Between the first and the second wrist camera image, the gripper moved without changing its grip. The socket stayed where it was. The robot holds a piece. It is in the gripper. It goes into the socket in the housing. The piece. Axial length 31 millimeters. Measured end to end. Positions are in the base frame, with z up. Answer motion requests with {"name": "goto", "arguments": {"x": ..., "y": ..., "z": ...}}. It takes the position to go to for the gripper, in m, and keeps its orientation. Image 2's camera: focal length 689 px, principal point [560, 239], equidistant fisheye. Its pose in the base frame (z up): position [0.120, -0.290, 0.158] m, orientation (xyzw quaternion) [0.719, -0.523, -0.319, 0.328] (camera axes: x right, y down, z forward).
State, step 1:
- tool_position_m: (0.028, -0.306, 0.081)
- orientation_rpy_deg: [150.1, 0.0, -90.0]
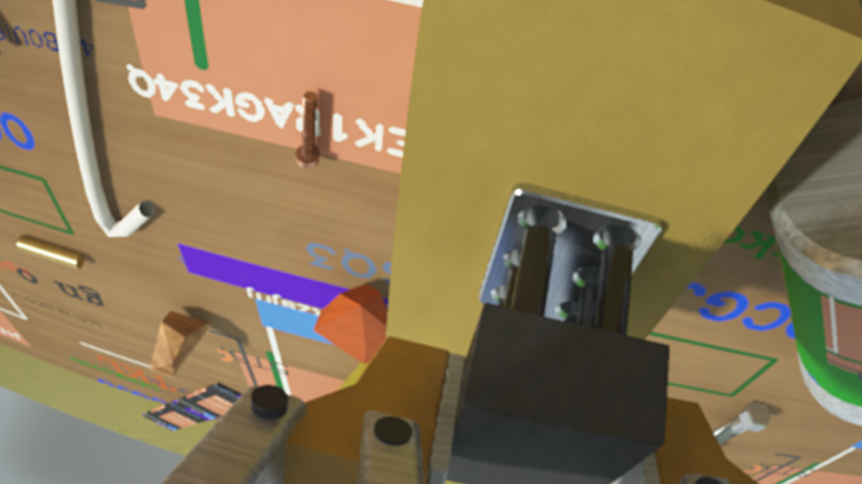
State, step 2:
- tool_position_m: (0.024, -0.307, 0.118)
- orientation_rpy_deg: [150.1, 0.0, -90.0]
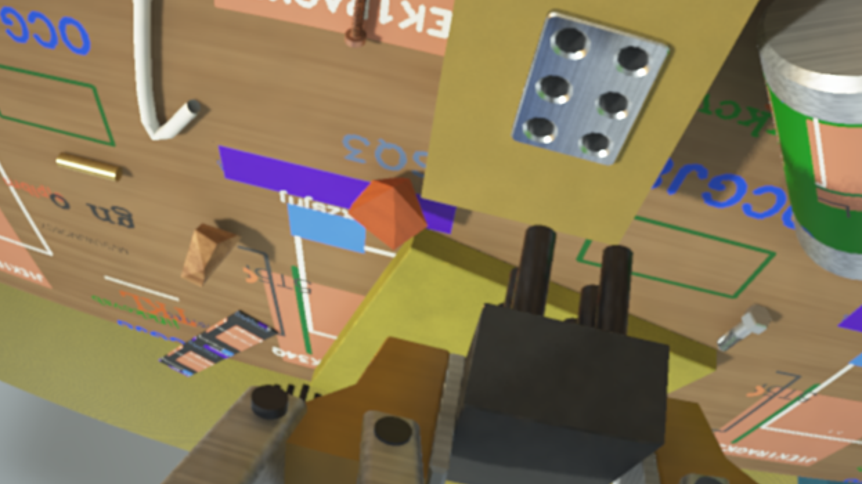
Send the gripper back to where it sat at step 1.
{"name": "goto", "arguments": {"x": 0.028, "y": -0.306, "z": 0.081}}

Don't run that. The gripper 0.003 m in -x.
{"name": "goto", "arguments": {"x": 0.021, "y": -0.307, "z": 0.118}}
